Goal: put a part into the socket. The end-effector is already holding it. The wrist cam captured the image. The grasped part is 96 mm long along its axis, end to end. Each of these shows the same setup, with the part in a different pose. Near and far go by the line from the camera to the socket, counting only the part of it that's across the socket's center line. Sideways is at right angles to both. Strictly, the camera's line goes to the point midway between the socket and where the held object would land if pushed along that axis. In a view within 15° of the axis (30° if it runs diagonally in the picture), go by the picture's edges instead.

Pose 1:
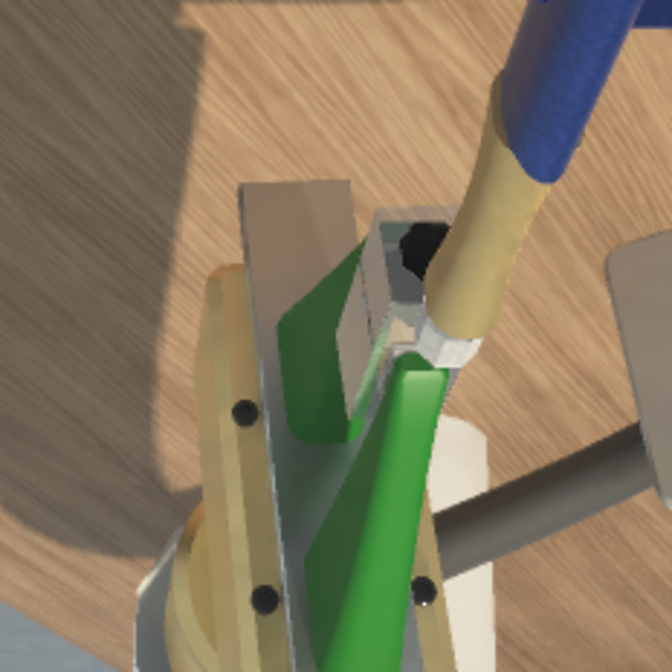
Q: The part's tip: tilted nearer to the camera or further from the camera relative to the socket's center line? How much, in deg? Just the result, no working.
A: 1.0° further
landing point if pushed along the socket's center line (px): (444, 340)

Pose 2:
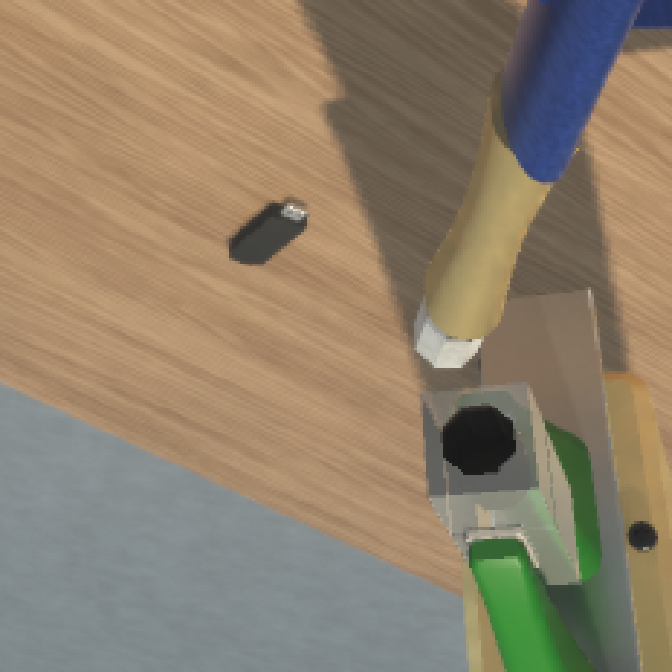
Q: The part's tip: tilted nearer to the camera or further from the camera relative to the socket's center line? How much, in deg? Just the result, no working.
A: 7.4° further
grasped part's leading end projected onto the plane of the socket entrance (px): (452, 356)

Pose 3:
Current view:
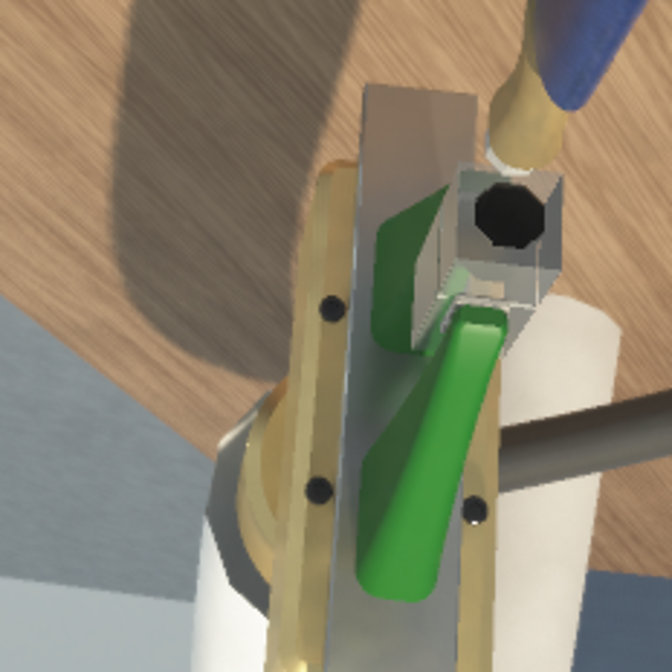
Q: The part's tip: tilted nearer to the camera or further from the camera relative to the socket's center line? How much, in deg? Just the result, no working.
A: 12.8° further
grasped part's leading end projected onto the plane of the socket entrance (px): (513, 150)

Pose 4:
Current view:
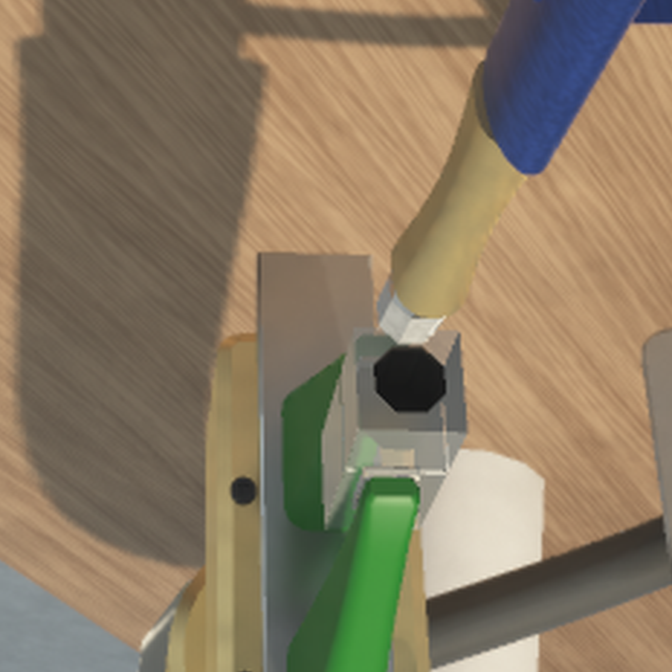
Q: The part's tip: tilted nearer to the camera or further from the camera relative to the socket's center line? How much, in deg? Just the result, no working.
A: 0.3° further
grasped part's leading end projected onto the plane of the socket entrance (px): (403, 325)

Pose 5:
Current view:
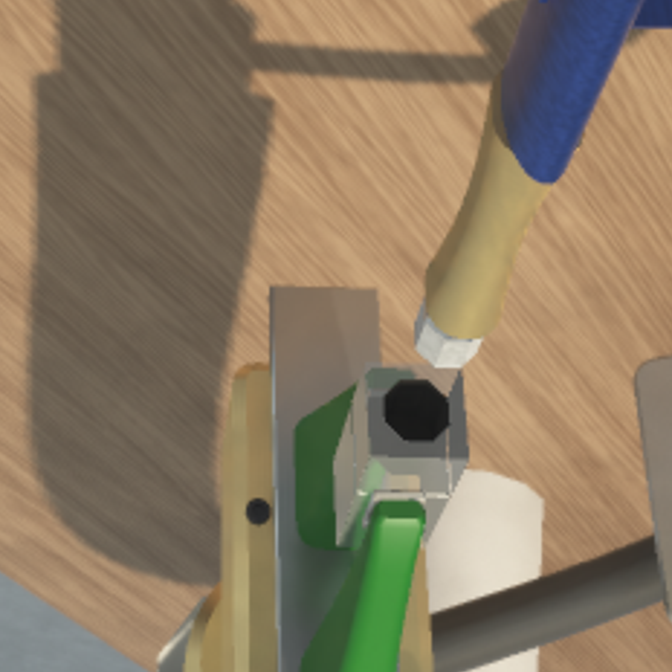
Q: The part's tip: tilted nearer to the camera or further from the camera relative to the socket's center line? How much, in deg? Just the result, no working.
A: 0.0°
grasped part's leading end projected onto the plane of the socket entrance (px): (416, 410)

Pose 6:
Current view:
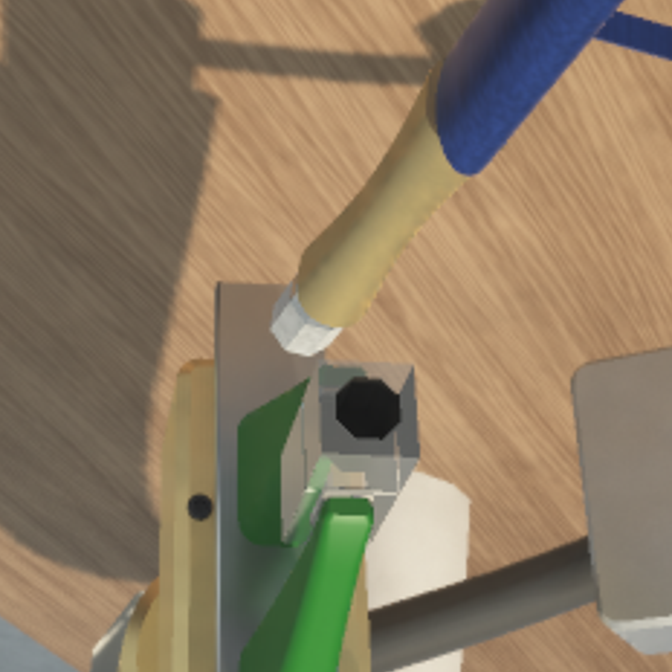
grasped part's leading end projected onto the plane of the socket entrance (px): (274, 402)

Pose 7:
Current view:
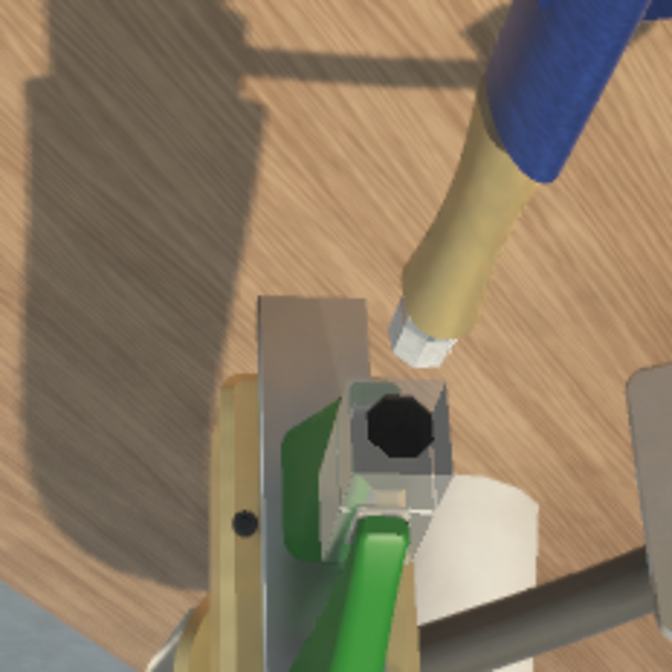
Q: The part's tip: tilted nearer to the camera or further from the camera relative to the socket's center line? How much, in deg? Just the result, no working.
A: 0.8° nearer
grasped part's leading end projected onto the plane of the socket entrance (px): (394, 406)

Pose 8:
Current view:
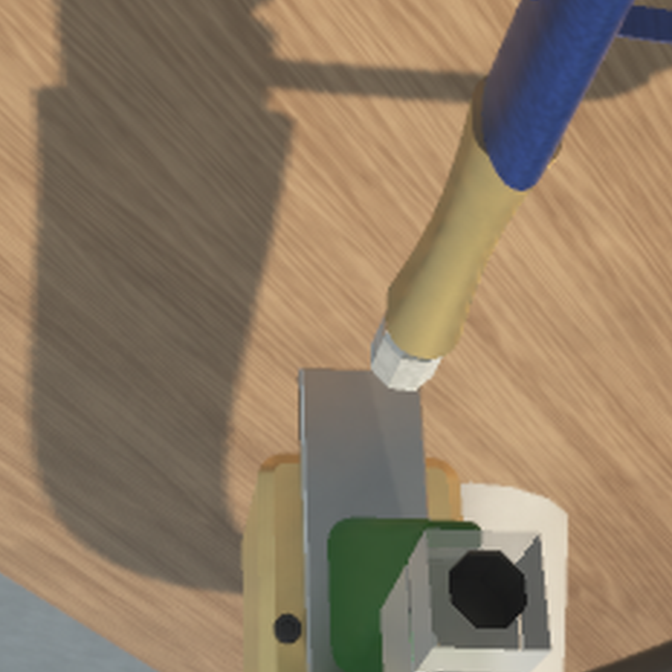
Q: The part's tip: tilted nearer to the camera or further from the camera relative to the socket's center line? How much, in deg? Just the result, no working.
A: 5.3° nearer
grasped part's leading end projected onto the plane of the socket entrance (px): (400, 363)
